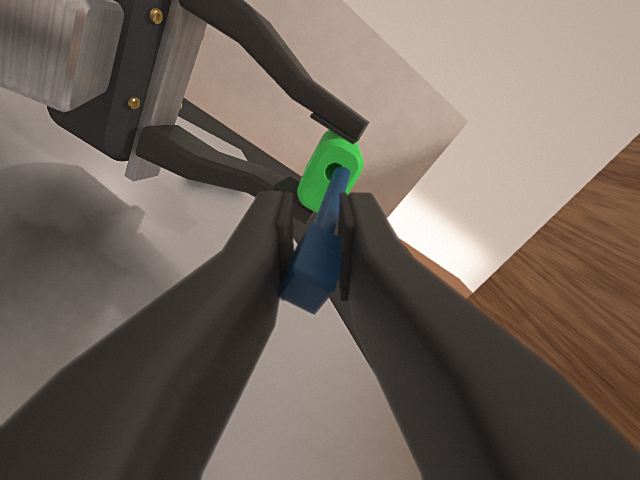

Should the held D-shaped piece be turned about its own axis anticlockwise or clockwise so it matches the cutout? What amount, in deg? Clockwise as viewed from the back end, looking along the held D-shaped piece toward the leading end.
1° clockwise
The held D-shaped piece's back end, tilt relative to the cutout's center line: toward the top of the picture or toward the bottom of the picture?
down
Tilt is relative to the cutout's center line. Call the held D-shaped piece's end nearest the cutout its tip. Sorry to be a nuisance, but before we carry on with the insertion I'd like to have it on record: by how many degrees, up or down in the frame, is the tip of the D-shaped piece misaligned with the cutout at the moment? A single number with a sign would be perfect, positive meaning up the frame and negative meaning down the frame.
+9°
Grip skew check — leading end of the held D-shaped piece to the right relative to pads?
yes
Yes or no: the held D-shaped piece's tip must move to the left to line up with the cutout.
yes
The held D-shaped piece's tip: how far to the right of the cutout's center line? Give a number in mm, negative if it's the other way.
3
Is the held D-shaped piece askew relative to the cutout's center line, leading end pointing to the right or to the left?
right
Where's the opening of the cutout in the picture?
[334, 173]
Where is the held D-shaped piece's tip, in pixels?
[342, 175]
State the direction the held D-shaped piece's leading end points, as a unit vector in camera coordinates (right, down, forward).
[0.19, -0.57, 0.80]
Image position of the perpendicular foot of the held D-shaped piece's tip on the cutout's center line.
[334, 175]
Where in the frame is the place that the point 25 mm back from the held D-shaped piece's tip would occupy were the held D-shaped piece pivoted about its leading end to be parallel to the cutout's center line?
[343, 196]
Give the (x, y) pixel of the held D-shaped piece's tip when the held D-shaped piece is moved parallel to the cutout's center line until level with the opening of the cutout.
[342, 173]
